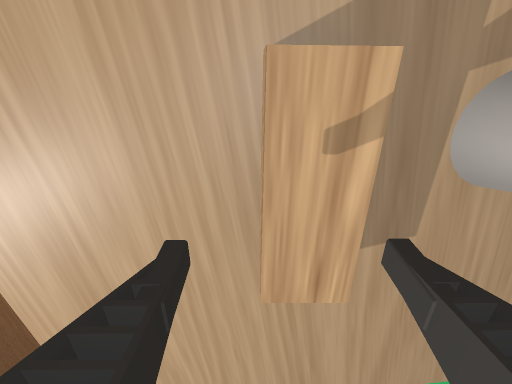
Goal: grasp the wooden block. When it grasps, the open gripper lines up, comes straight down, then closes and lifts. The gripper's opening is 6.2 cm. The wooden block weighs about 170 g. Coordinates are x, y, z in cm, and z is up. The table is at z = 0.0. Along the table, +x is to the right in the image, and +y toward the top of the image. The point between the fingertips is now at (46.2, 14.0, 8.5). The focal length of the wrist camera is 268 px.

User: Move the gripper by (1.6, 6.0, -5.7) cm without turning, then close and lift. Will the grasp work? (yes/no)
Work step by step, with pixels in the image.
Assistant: Open fingertips: (242, 49) and (391, 48)
Their height above the table: 2.7 cm
Way in: clear.
The fingers overlap it by 1.5 cm from their tips.
Width at the pads: 5.0 cm
Once gripped, the pads press on it head-on.
Weight: about 170 g
Center of mass: (308, 184), 6.5 cm horizontally from the middle of where it's gripped
The pads can hold that.
Answer: yes
